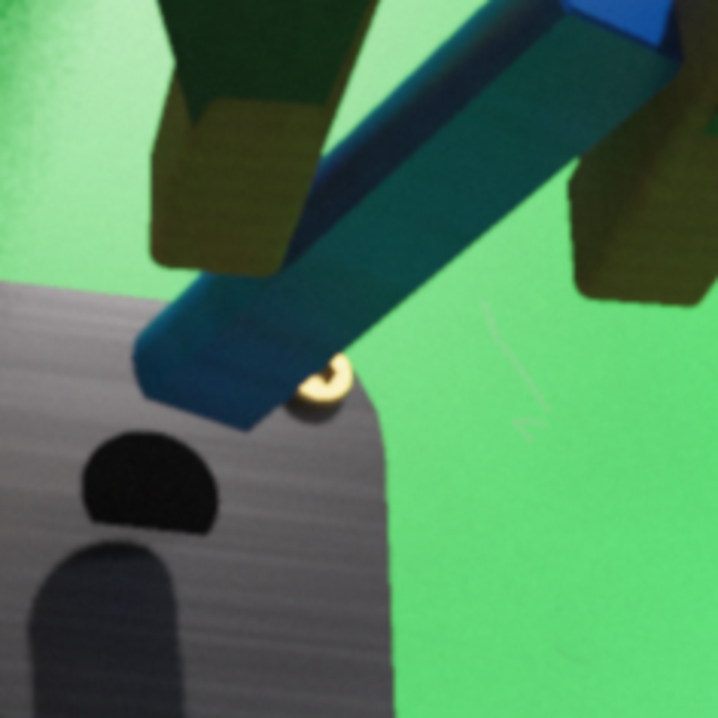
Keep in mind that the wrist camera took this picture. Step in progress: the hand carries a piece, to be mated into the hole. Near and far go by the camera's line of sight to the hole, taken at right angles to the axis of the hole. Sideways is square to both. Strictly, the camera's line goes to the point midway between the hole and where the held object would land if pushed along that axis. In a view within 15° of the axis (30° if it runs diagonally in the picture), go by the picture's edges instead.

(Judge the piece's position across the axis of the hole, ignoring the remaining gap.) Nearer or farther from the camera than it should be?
farther

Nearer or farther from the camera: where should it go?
nearer

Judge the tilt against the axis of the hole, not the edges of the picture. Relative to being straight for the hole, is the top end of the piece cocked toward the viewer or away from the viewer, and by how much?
Away from the viewer, 14°

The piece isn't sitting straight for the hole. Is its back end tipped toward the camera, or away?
Away

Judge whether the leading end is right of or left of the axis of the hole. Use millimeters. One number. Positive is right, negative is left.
-1

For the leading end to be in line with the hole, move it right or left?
Right

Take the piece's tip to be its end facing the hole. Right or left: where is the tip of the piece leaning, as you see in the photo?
left

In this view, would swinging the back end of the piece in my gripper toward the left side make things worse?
No

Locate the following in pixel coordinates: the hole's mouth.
(150, 493)

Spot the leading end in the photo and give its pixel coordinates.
(192, 383)

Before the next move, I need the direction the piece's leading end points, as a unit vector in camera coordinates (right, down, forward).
[-0.46, 0.43, 0.78]

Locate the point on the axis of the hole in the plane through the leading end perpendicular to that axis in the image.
(192, 415)

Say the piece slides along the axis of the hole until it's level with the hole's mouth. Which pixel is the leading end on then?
(149, 463)
